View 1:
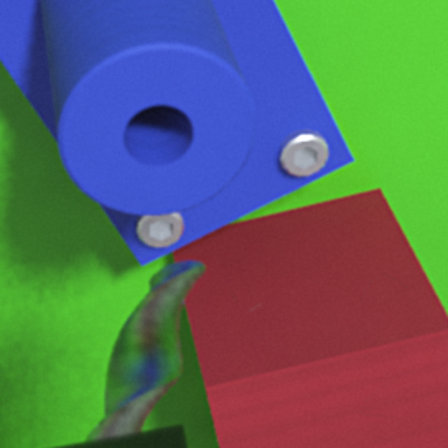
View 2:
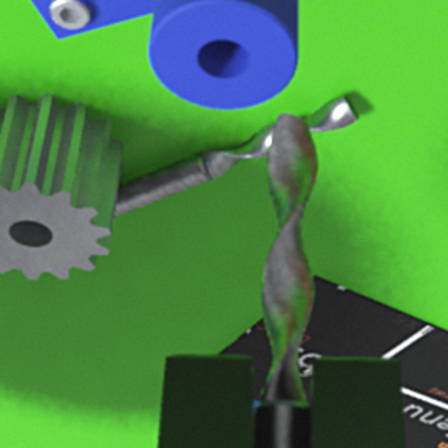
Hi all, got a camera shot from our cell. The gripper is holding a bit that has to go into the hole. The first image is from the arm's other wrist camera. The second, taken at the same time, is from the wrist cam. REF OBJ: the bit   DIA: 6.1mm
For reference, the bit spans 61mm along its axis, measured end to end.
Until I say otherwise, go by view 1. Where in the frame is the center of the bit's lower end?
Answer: (176, 276)
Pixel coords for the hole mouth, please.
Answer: (158, 135)
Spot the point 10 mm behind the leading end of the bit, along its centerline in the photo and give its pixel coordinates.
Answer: (151, 349)
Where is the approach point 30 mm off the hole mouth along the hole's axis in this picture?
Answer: (214, 348)
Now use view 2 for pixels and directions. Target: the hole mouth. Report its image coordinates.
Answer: (223, 59)
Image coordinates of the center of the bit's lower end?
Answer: (294, 122)
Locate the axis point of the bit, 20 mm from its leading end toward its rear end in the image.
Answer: (288, 285)
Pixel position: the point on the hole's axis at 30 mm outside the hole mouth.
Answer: (209, 252)
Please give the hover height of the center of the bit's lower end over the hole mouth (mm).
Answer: 9.9
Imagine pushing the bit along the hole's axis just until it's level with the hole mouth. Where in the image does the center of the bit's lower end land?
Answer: (294, 64)
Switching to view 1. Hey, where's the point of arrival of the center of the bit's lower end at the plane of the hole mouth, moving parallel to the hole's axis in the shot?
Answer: (161, 214)
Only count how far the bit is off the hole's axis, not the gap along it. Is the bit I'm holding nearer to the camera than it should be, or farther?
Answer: It's farther than it should be.
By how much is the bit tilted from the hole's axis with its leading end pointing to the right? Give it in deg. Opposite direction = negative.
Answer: 21
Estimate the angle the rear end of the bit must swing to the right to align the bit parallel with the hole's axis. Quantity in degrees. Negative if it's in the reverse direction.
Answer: 21
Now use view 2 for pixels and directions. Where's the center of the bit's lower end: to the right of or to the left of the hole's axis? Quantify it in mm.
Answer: 8.9 mm right
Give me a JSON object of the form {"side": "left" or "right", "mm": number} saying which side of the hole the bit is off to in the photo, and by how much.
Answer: {"side": "right", "mm": 8.9}
